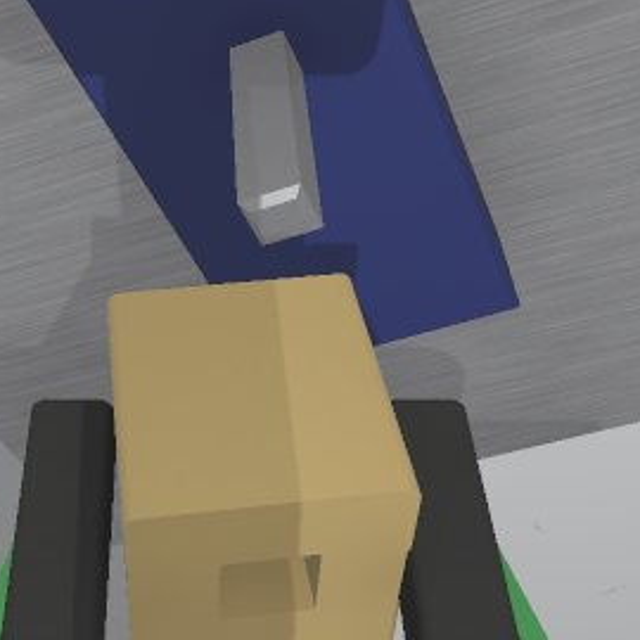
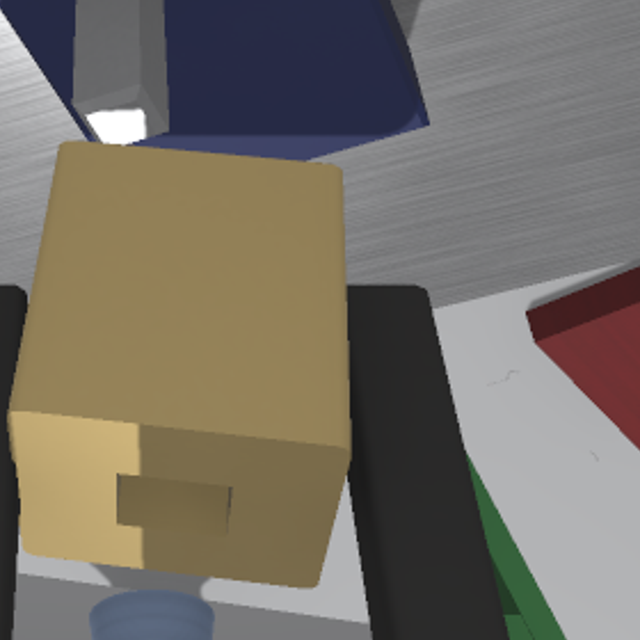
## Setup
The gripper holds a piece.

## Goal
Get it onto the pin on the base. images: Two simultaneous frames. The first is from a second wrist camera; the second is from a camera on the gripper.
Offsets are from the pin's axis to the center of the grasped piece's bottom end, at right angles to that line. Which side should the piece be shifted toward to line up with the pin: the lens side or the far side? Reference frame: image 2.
the far side
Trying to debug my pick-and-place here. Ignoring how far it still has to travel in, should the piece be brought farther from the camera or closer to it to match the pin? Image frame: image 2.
Farther
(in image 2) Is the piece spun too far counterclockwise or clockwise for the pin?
Clockwise
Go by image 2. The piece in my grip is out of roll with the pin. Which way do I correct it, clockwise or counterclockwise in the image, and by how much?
Counterclockwise, by 24°.
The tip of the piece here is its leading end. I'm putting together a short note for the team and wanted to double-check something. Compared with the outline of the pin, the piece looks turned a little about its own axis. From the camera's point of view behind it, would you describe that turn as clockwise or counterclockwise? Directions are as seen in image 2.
Clockwise
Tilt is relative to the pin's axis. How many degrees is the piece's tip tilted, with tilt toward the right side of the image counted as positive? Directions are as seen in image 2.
7°
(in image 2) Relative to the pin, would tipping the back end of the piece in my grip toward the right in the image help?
Yes
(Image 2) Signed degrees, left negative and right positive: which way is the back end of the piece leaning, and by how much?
-7°
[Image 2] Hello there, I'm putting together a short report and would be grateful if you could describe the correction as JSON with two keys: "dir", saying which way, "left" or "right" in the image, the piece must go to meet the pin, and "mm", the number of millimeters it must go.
{"dir": "left", "mm": 6}
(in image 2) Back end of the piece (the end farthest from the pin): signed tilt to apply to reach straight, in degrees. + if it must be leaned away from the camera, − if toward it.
-3°
